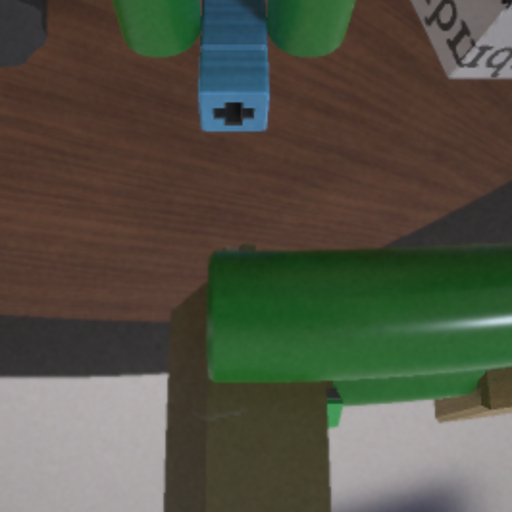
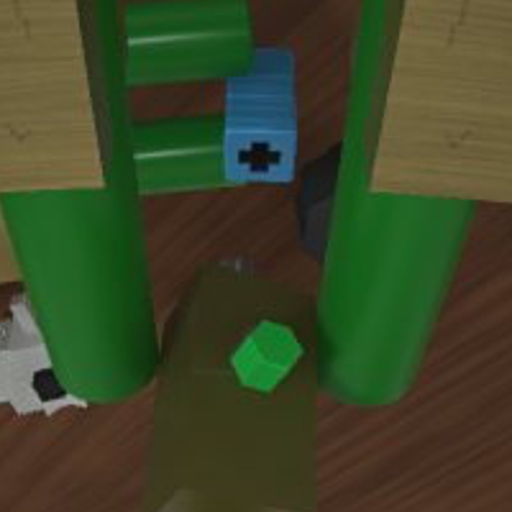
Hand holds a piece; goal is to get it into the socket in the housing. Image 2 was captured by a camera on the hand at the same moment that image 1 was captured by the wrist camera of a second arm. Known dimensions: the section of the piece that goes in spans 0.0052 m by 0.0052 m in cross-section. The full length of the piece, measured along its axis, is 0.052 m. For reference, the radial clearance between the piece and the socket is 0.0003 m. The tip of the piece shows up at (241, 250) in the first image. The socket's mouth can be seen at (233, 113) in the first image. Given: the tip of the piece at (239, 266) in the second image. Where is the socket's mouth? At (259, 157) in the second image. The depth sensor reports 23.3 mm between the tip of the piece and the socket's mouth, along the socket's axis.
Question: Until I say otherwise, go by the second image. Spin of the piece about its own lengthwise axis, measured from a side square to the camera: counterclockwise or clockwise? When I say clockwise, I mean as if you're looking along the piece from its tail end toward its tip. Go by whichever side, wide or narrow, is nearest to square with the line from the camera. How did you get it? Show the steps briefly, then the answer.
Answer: Across its tip, its midline runs from (221, 260) to (257, 272)
Square to the camera, that would run from (220, 265) to (259, 267)
So it's rolled about 21° clockwise
=> clockwise

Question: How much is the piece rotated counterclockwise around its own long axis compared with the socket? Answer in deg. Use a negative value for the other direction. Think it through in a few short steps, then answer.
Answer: Across its tip, its midline runs from (221, 260) to (257, 272)
Matched to the socket, that would run from (220, 265) to (259, 267)
So it's rolled about 23° clockwise
=> -23

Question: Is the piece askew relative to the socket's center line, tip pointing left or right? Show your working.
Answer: Tip at (239, 266)
30 mm back along its center line: (226, 470)
If it were straight, that would be at (235, 470)
The difference has a component of 8.6 px left
At about 8.88 px/mm, that's 8.6 / 8.88 = 1.0 mm
Its tail end leans asin(1.0 / 30) = 2° that way, so its tip points right
=> right

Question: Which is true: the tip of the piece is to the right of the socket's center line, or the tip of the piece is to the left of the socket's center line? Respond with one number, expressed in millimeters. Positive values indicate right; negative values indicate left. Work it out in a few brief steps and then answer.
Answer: Tip at (239, 266), socket at (259, 157)
Gap along the axis ≈ 23.3 mm
Pushed straight in, it lands at (242, 152)
Its miss has a component of 17.4 px left
Scale that way ≈ 6.64 px/mm
Offset = 17.4 / 6.64 = 2.6 mm
=> -2.6

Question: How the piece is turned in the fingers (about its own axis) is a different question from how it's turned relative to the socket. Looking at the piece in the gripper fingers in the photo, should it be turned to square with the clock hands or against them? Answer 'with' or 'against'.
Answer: against

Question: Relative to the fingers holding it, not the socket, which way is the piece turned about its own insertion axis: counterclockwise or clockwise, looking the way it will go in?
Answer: Clockwise

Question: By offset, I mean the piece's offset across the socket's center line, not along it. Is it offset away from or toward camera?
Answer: Toward

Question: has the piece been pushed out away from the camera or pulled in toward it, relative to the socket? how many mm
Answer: pulled in toward the camera, 1.1 mm

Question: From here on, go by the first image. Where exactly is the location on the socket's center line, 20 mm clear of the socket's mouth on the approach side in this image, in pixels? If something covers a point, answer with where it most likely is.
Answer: (233, 234)

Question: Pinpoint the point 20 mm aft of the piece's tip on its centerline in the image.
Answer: (242, 402)

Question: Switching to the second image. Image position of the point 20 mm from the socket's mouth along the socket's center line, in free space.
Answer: (259, 253)

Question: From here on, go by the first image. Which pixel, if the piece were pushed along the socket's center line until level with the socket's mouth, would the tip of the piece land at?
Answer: (240, 104)

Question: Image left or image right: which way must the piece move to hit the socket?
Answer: Image left

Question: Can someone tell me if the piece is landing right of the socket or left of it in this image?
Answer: It's landing right of it.
